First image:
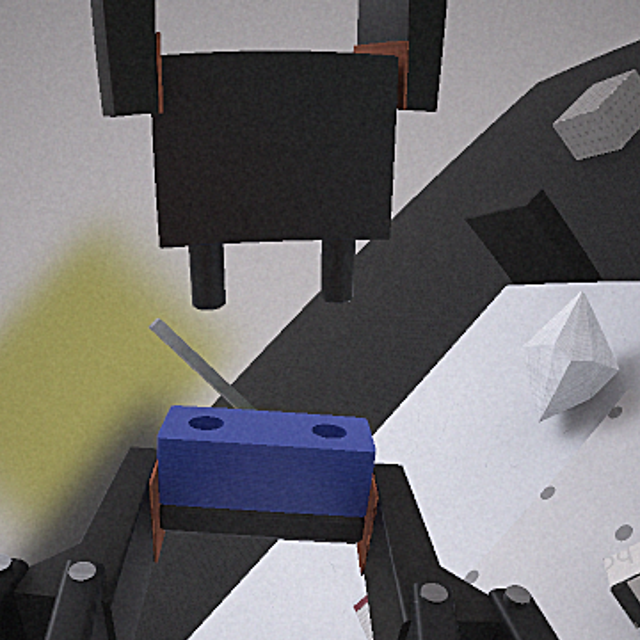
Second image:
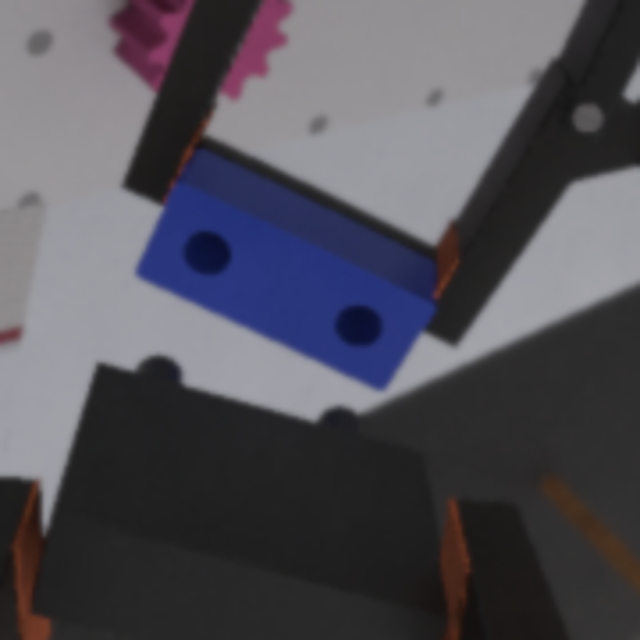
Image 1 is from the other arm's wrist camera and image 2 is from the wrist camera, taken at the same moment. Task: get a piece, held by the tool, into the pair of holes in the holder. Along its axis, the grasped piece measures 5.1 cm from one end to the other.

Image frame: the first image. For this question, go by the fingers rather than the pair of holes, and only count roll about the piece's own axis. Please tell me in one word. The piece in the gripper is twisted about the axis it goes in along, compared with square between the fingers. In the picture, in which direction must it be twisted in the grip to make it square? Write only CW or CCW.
CCW
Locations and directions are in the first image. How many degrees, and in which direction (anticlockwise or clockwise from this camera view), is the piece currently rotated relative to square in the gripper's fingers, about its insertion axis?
14°, clockwise
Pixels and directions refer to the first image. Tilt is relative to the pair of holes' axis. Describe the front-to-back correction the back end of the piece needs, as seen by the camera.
Leaning away from the camera
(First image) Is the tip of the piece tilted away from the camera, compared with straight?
Yes
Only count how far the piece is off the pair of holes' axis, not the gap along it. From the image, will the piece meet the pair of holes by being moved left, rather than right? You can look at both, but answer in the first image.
No
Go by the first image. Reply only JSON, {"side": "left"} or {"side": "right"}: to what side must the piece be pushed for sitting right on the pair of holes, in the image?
{"side": "right"}
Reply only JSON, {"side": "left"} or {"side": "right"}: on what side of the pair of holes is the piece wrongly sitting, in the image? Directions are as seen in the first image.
{"side": "left"}
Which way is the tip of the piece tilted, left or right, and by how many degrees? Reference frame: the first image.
Right, 5 degrees
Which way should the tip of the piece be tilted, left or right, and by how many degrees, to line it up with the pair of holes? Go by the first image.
Left, 5 degrees
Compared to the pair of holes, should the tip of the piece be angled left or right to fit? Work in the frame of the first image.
Left.
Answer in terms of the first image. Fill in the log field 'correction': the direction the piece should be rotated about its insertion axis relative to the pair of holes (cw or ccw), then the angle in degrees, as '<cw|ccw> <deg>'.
cw 8
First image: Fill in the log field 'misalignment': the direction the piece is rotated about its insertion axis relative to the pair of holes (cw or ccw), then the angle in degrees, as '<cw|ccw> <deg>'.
ccw 8
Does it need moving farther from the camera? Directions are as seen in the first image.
No.
